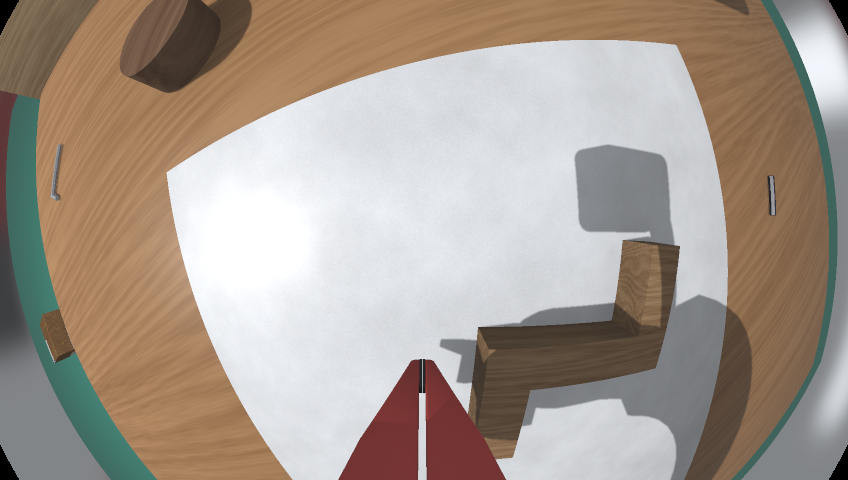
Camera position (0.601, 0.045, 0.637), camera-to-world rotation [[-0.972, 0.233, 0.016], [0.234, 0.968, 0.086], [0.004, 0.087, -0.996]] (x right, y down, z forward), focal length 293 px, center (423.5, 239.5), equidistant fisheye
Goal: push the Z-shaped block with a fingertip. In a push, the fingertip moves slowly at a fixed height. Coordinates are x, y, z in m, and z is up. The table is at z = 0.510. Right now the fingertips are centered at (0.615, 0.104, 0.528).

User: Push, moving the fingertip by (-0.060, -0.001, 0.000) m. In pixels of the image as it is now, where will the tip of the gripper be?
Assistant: (557, 324)

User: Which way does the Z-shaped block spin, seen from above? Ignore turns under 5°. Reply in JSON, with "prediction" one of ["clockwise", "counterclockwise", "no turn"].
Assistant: {"prediction": "clockwise"}
